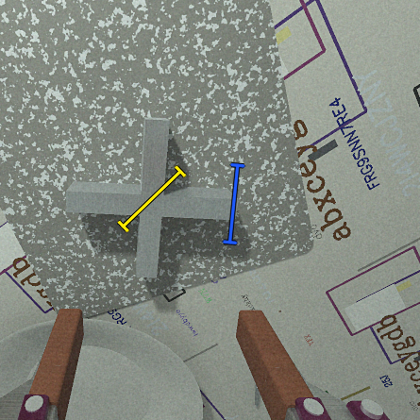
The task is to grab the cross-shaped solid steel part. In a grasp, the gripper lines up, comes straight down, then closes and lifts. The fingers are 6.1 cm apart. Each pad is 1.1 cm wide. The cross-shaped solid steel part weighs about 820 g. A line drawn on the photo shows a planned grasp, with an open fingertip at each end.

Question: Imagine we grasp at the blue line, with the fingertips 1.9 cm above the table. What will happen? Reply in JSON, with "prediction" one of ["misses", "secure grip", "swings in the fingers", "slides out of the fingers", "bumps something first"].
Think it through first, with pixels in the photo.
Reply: Open fingertips: (237, 165) and (229, 242)
Way in: clear.
The fingers overlap it by 0.9 cm from their tips.
Width at the pads: 1.5 cm
Once gripped, the pads press on it head-on.
Weight: about 820 g
Center of mass: (150, 199), 6.0 cm horizontally from the middle of where it's gripped
That's more twist than the pads can resist.
Answer: {"prediction": "swings in the fingers"}
